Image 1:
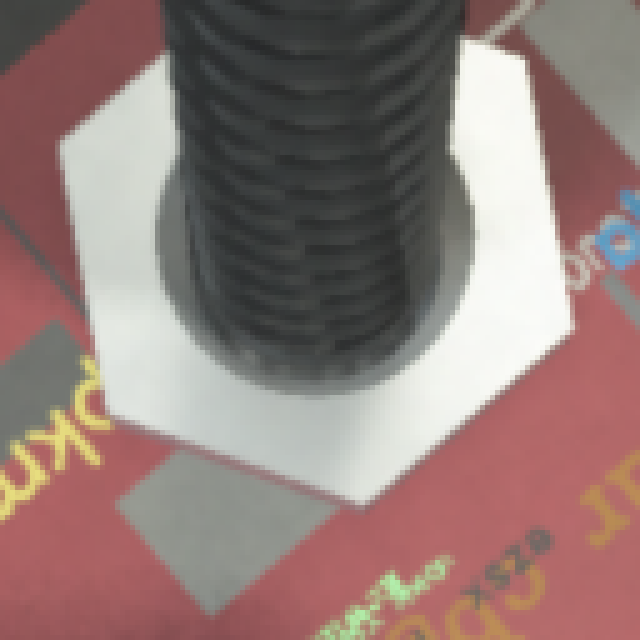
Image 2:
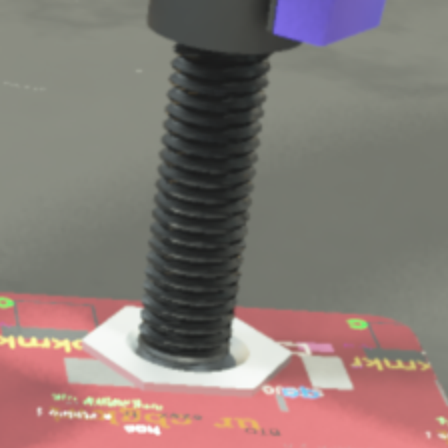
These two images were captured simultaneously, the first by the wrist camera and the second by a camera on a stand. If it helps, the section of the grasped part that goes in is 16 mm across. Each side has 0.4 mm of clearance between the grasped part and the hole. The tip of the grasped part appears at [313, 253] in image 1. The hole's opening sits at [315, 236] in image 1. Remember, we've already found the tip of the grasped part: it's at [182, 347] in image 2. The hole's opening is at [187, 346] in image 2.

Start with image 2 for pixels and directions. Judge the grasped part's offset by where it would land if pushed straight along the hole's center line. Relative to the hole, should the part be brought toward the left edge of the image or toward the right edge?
It should be brought toward the right edge.
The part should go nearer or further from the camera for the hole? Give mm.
Further, 0.9 mm.
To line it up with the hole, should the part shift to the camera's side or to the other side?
the other side
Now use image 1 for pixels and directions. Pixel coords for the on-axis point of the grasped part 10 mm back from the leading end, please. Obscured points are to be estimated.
[313, 151]
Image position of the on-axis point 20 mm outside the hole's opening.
[315, 4]
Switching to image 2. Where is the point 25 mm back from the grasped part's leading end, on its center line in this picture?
[201, 207]
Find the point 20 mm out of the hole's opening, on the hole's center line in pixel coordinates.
[202, 235]
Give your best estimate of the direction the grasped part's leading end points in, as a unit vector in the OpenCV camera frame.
[-0.07, 0.91, 0.41]
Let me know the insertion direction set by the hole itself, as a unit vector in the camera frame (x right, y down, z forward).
[-0.06, 0.91, 0.41]
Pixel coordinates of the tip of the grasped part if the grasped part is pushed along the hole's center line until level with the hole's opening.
[182, 348]
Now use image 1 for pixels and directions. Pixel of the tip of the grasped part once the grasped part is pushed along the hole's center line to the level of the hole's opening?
[313, 254]
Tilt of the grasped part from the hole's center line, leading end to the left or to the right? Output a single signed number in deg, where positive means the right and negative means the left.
0
